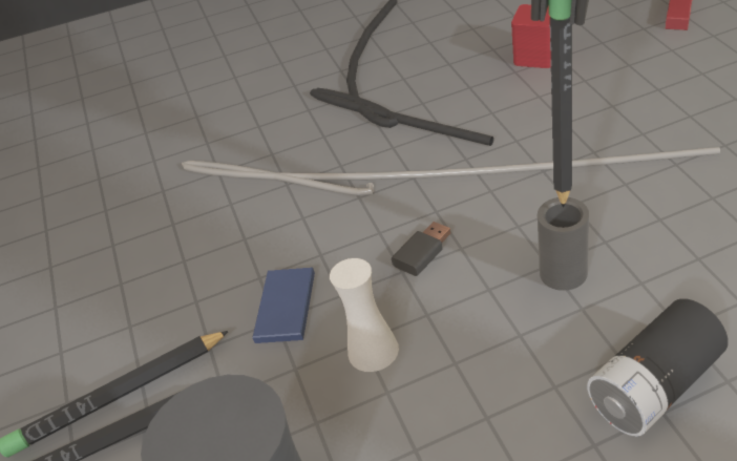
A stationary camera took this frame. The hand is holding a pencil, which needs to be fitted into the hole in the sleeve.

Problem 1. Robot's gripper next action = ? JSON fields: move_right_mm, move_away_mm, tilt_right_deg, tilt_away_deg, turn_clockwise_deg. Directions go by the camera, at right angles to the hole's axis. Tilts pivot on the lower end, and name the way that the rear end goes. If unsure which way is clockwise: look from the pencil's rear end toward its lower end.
{"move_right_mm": -0.1, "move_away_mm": -1.2, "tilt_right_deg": 0, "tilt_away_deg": 0, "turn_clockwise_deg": 0}

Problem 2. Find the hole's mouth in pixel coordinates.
(563, 214)

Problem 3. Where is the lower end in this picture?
(563, 206)

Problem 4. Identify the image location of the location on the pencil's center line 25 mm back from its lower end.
(562, 167)

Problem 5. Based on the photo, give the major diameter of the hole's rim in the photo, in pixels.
36

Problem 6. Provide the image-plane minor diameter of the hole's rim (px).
24

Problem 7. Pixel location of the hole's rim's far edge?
(562, 202)

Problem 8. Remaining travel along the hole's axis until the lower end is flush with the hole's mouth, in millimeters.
3.9 mm

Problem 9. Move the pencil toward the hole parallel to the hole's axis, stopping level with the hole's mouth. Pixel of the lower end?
(563, 212)

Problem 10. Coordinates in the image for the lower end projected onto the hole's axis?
(563, 208)
